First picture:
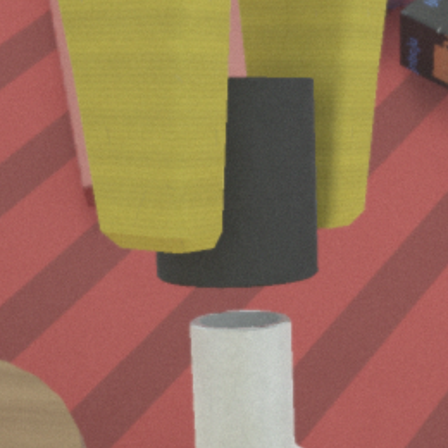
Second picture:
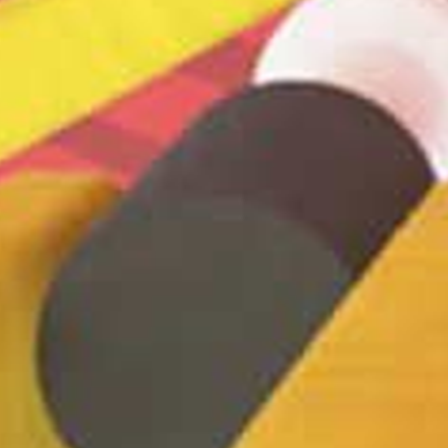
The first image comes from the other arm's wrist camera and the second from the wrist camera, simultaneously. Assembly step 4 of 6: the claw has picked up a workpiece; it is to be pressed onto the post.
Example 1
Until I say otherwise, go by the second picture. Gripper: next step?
It's lined up and straight, so slide it straight on.

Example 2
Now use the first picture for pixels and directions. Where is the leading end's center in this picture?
(239, 274)

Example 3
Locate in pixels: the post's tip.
(240, 319)

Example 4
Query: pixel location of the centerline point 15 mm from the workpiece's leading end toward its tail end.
(233, 140)

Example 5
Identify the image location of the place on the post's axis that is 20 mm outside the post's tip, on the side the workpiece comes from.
(233, 141)

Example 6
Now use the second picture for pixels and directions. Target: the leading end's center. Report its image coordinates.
(301, 220)

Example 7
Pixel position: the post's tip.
(319, 192)

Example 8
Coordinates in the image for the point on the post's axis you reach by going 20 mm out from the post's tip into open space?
(239, 312)

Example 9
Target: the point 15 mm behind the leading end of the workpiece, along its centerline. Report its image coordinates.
(239, 312)

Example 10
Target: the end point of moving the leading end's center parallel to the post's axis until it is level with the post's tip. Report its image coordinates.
(319, 192)

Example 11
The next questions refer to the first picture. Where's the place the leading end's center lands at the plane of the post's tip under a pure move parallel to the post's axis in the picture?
(240, 319)
